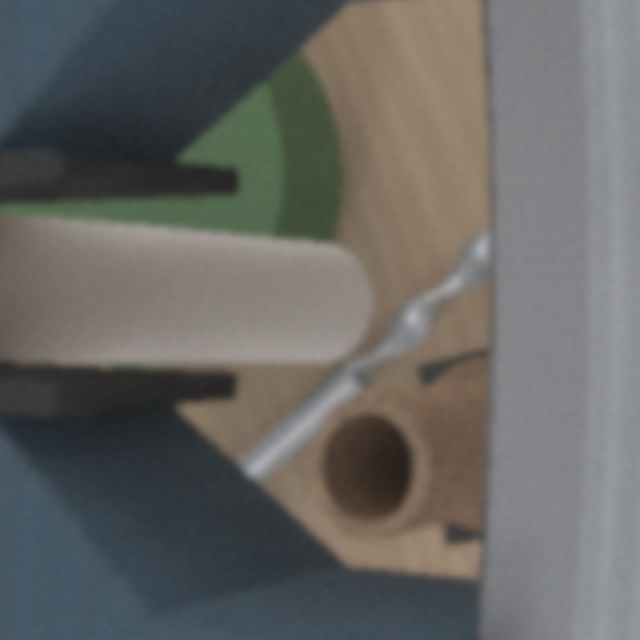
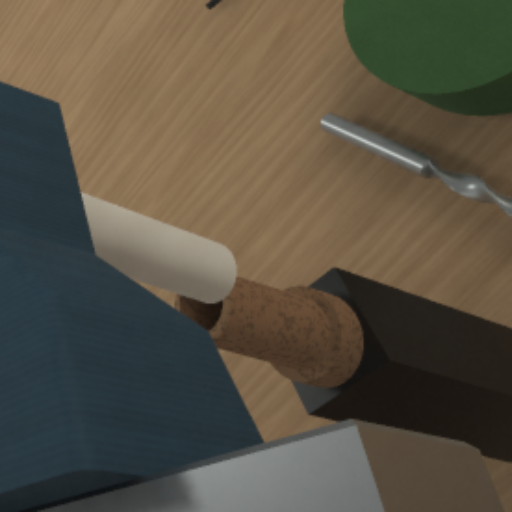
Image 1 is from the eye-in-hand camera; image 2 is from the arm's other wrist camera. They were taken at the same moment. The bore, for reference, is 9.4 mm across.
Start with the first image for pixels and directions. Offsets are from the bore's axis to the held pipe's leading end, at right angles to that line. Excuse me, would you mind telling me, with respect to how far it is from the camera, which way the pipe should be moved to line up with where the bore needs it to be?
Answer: Farther from the camera

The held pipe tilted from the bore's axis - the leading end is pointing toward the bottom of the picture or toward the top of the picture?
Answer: Down
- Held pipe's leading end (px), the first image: (322, 303)
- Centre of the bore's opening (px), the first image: (367, 467)
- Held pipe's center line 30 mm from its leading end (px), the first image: (86, 292)
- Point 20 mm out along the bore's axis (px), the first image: (241, 491)
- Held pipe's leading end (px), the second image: (211, 272)
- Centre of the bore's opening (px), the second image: (200, 303)
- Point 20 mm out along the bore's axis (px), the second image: (109, 277)
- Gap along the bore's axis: 13 mm
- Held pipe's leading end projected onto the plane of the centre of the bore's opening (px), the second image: (271, 291)
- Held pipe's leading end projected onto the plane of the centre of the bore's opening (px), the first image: (398, 300)
